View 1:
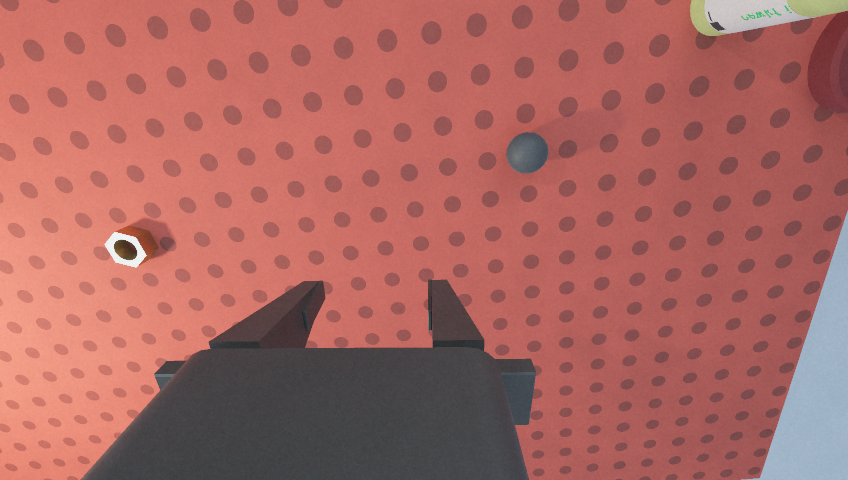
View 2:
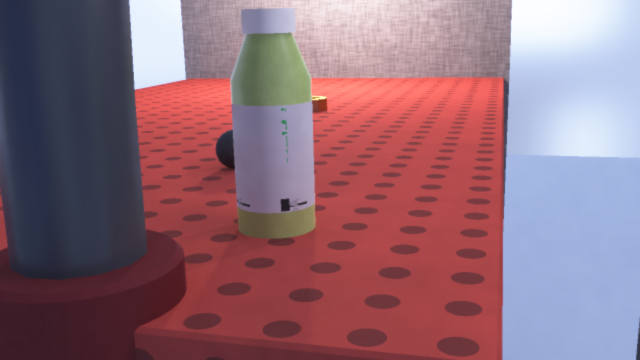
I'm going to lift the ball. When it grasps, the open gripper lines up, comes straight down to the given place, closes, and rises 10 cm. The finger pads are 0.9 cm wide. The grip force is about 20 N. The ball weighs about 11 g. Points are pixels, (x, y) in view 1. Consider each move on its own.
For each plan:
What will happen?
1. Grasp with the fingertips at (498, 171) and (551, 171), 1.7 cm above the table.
A finger catches its edge, and pushes it aside.
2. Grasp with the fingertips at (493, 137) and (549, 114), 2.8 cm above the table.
The fingers miss it, and close on air.
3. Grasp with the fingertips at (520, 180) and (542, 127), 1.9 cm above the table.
It's held firmly, and lifts cleanly.
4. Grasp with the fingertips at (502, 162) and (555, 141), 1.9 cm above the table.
It's held firmly, and lifts cleanly.
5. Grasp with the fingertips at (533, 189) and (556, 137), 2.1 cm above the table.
A finger catches its edge, and pushes it aside.
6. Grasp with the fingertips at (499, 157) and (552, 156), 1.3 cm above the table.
It's held firmly, and lifts cleanly.
